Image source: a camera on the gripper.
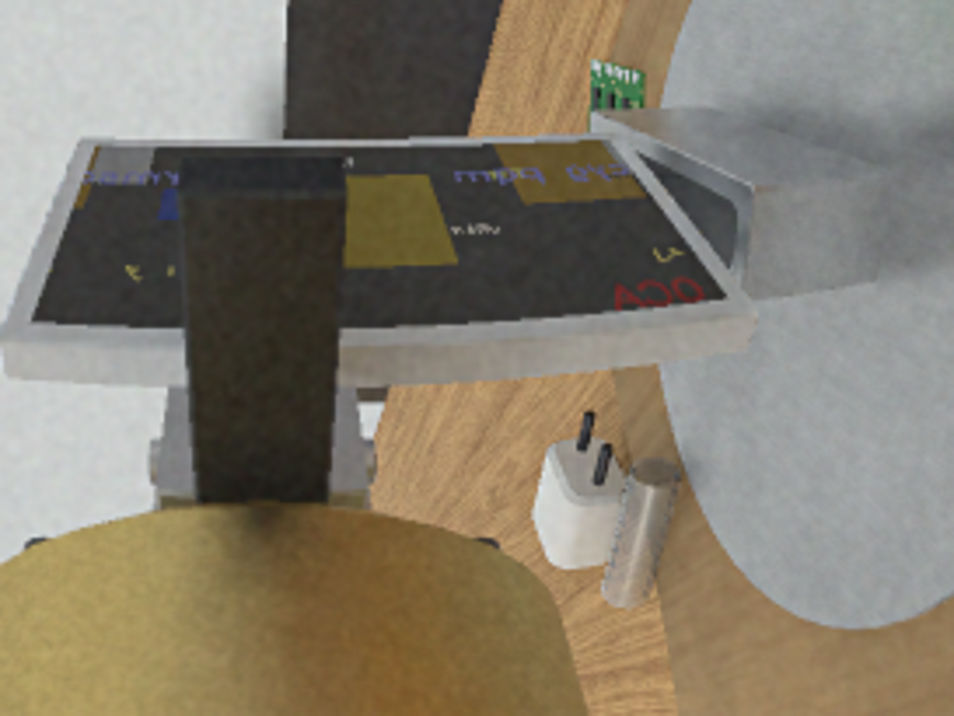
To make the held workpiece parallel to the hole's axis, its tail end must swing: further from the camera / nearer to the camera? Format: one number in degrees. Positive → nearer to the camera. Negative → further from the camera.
0.0
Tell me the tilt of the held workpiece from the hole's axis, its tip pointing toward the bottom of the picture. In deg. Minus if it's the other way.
0.0
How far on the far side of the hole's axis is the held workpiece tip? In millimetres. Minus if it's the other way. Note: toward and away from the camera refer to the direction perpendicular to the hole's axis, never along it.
-21.8
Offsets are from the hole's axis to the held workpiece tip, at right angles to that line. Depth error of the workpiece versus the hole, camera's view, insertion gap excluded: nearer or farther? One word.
nearer
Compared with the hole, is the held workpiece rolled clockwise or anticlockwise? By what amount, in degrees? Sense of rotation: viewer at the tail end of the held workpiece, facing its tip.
14.7° clockwise
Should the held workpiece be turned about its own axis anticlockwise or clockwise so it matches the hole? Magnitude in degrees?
14.7° anticlockwise
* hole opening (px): (653, 191)
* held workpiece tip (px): (678, 225)
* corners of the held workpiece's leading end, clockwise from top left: (621, 135), (760, 311), (749, 344), (617, 162)
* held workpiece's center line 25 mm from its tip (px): (565, 234)
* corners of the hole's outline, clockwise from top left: (595, 129), (739, 204), (731, 275), (592, 181)
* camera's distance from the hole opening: 20.8 cm
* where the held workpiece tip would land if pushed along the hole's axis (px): (699, 223)
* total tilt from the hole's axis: 0.0°
